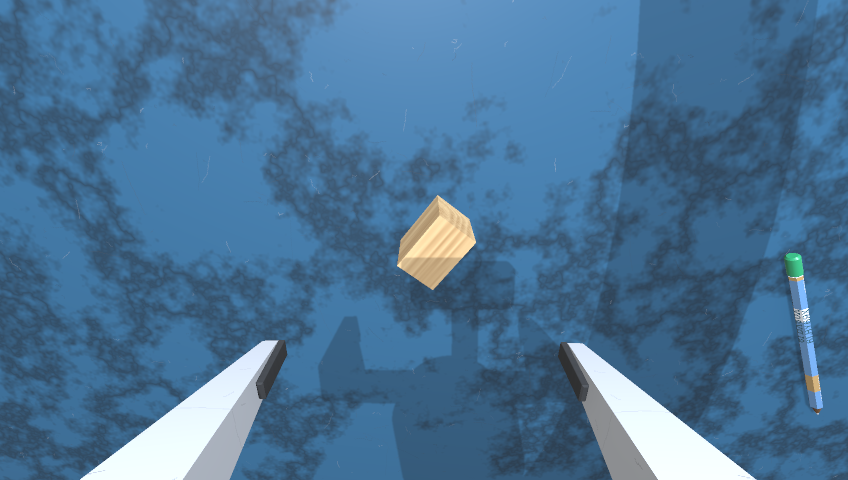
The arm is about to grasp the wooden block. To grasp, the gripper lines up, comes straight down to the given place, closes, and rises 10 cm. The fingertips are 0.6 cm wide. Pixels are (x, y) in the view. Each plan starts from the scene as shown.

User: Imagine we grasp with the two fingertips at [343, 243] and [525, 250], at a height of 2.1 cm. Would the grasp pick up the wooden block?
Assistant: Yes.

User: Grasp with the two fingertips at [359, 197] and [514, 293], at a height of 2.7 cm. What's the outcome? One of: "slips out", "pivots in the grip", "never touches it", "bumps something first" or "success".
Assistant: success

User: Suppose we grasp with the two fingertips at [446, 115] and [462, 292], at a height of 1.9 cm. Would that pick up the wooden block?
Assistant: No.

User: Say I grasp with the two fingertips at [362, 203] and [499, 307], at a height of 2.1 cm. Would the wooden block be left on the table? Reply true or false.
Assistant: false

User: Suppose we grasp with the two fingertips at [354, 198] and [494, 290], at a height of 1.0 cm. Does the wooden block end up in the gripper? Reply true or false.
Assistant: true

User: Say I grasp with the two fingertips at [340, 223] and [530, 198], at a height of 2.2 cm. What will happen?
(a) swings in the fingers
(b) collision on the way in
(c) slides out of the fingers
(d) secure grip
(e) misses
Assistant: c

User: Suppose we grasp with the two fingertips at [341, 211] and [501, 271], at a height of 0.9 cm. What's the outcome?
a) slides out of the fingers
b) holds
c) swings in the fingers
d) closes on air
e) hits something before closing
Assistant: b

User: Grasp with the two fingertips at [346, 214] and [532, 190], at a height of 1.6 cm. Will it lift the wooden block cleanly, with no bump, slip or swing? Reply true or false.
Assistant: false

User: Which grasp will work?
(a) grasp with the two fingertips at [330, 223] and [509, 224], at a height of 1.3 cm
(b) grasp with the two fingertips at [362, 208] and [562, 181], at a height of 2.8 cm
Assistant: (a)
